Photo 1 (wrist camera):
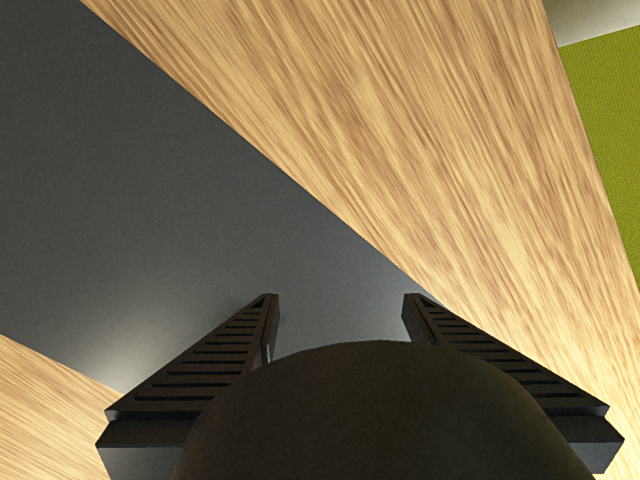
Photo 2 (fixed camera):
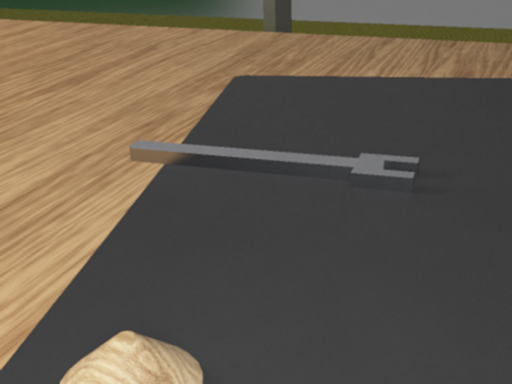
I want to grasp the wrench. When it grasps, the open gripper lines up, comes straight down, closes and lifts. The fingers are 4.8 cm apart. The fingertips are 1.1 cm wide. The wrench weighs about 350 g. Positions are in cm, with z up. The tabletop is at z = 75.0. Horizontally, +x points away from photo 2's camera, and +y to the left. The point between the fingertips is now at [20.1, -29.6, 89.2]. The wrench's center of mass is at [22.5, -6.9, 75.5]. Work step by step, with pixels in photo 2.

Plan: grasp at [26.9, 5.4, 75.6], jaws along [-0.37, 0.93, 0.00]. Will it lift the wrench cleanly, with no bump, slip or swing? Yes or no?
Open fingertips: [88, 150] and [149, 141]
Their height above the table: 0.6 cm
Way in: clear.
Between the pads: nothing. They close 0.1 cm to the side of it.
Answer: No
